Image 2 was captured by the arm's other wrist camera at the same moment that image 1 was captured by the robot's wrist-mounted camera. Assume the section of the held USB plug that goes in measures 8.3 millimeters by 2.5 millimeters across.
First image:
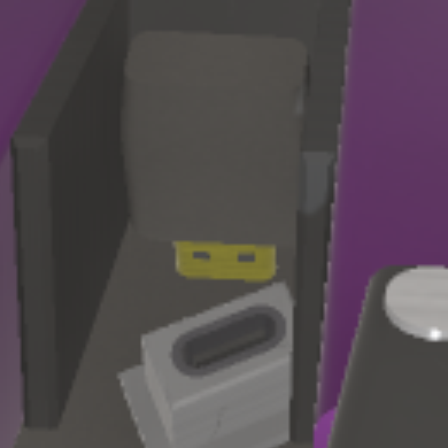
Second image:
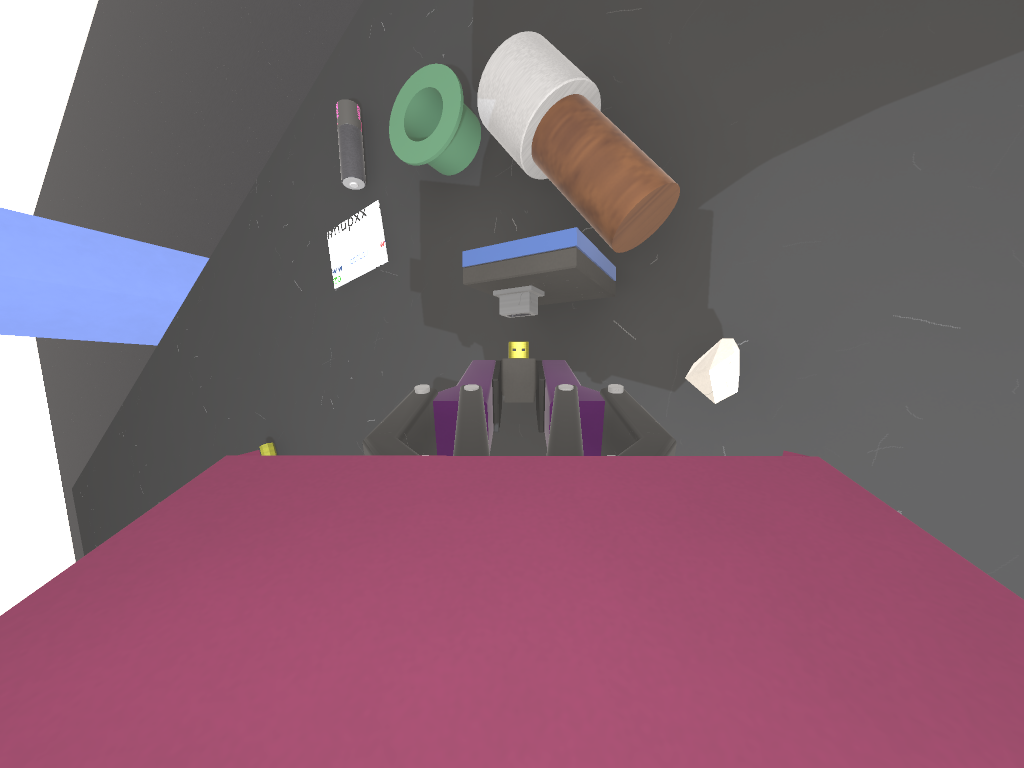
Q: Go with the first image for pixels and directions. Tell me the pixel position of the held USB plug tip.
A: [226, 267]
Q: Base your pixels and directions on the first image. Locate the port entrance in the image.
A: [229, 340]
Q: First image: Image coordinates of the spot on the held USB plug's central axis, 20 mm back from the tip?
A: [218, 105]
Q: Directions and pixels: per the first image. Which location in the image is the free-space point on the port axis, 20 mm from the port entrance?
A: [222, 197]
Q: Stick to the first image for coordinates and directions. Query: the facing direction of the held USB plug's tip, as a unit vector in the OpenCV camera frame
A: [-0.05, 0.77, 0.64]
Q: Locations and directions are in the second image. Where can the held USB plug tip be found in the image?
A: [518, 341]
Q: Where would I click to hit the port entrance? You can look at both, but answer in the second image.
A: [518, 315]
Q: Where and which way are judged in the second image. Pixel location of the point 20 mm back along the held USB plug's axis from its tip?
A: [518, 390]
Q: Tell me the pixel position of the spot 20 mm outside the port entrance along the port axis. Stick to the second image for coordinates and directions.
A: [519, 363]
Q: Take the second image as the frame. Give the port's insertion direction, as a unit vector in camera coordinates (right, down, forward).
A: [0.00, -1.00, 0.00]
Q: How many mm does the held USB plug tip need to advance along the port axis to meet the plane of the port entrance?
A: 11.0 mm
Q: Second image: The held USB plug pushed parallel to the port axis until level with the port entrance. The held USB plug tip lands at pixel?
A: [518, 315]
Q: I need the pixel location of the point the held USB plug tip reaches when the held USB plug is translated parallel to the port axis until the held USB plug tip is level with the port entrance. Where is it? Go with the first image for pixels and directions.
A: [230, 342]
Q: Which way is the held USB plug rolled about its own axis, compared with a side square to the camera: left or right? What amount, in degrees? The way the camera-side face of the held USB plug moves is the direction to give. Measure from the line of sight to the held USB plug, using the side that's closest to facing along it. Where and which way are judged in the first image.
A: left, 9 deg
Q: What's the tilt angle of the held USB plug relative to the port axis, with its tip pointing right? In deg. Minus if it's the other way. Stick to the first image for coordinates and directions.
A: 0
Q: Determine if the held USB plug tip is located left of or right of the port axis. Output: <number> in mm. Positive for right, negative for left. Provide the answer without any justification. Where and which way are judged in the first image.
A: +0.1
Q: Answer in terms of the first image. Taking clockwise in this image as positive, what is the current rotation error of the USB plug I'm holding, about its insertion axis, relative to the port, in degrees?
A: +28°
